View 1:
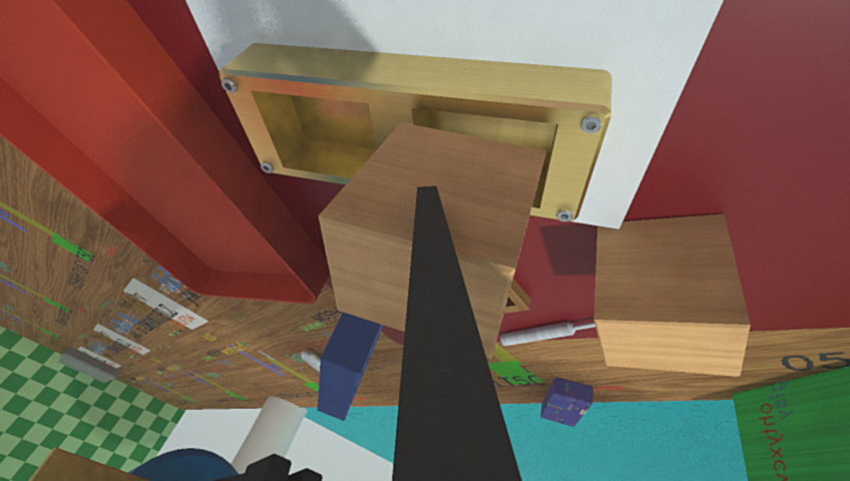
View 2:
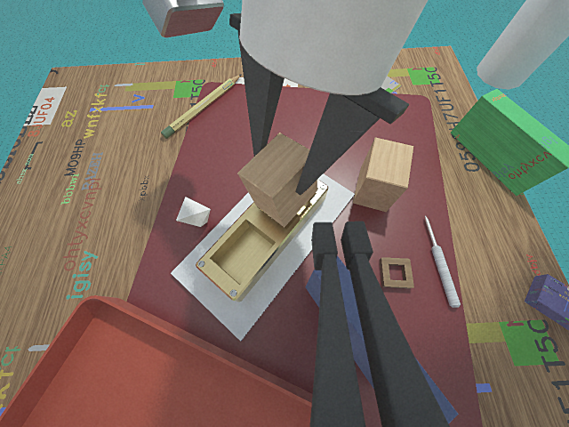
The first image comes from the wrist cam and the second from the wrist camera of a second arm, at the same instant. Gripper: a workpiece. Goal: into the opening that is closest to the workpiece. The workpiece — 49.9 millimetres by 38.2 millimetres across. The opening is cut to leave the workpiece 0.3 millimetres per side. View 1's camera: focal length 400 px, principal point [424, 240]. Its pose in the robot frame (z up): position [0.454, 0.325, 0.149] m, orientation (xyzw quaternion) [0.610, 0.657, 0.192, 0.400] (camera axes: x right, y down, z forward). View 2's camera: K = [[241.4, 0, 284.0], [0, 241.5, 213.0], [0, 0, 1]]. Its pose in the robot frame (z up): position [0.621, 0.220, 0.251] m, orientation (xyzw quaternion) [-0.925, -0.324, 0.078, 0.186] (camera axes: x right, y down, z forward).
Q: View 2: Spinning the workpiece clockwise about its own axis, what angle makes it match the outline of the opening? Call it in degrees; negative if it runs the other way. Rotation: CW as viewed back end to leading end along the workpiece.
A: -3
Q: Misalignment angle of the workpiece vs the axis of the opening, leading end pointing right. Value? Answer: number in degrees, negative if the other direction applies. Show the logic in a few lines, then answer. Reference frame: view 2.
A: Leading end at [286, 198]
50 mm back along its center line: [277, 167]
If it were straight, that would be at [285, 169]
The difference has a component of 8.4 px left
At about 1.26 px/mm, that's 8.4 / 1.26 = 6.7 mm
Its back end leans asin(6.7 / 50) = 8° that way, so its leading end points right
So: 8
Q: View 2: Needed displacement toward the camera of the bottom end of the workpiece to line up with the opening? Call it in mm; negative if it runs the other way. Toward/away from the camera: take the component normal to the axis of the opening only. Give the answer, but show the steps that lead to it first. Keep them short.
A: View 2: leading end at [286, 198], opening at [287, 200]
View 1: leading end at [465, 182], opening at [479, 161]
Let g be the gap along the axis, d the offset away from view 2's camera, and s the offset to the right in view 2
s ≈ -0.4 mm
In view 2 it looks 1.9 mm out along the axis: 0.44 g + 0.9 d = 1.9
In view 1 it looks 8.6 mm out along the axis: 0.64 g - 0.61 d + 0.47 s = 8.6
Solving: g = 10.7 mm, d = -3.1 mm
So: -3.1
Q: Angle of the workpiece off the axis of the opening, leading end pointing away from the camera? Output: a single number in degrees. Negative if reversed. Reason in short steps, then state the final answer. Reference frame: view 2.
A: If it were straight, the workpiece would be seen about 27° from end-on
It's seen about 31° from end-on
Its back end leans 31 - 27 = 4° away from the camera, so its leading end points toward the camera
So: -4
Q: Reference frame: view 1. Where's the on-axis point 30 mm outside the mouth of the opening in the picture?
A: [460, 217]
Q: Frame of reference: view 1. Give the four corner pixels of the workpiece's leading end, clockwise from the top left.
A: [404, 124], [543, 151], [521, 235], [405, 206]
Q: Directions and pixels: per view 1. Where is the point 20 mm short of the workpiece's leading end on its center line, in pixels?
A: [449, 214]
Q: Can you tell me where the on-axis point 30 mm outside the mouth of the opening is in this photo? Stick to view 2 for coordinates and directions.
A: [286, 185]
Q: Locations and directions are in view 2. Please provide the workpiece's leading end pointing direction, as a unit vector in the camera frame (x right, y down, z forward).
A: [0.16, 0.43, 0.89]
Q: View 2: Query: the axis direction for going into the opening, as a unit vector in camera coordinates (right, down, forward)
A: [0.02, 0.39, 0.92]
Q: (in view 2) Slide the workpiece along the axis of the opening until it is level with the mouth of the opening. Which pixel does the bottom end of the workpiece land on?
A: [286, 202]
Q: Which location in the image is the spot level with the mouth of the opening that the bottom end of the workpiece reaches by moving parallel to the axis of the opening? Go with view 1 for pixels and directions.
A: [472, 164]
